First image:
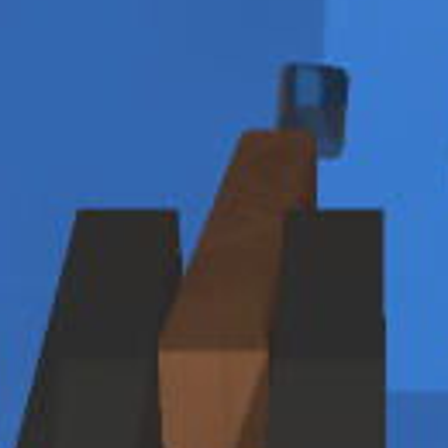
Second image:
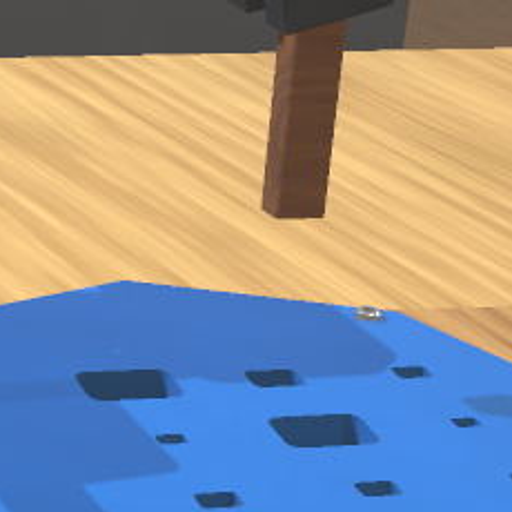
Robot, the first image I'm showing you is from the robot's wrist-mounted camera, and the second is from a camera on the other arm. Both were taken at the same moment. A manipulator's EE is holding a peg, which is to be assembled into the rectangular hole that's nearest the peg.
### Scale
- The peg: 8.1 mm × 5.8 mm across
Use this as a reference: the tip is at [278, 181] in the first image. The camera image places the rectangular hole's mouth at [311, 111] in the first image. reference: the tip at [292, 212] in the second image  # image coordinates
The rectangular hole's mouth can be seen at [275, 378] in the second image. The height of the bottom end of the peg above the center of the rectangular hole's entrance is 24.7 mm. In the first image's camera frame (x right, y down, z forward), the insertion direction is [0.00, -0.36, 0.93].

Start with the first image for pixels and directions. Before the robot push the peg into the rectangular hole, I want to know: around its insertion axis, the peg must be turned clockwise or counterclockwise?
Clockwise
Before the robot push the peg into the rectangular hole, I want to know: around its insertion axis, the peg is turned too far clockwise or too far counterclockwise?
Too far counterclockwise
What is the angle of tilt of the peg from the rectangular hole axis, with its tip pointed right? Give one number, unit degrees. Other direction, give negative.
1
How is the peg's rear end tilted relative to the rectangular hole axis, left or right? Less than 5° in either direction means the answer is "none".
none
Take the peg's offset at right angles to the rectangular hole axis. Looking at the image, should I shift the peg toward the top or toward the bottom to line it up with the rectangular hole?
Shift it toward the bottom of the image.
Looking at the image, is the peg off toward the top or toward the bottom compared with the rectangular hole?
It's off toward the top of the image.
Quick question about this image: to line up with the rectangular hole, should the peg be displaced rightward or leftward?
It should be displaced rightward.
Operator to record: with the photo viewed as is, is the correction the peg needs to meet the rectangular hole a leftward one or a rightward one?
Rightward
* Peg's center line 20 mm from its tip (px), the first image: [253, 265]
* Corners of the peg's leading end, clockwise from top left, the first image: [238, 128], [315, 129], [317, 233], [241, 232]
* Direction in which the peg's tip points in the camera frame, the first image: [0.02, -0.36, 0.93]
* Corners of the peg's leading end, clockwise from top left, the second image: [258, 207], [307, 205], [326, 217], [276, 219]
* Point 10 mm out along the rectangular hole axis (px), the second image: [282, 314]
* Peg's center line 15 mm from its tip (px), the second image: [304, 106]
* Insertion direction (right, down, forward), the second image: [-0.12, 0.85, 0.51]
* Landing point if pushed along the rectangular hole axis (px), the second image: [273, 373]
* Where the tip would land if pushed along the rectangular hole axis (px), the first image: [293, 104]
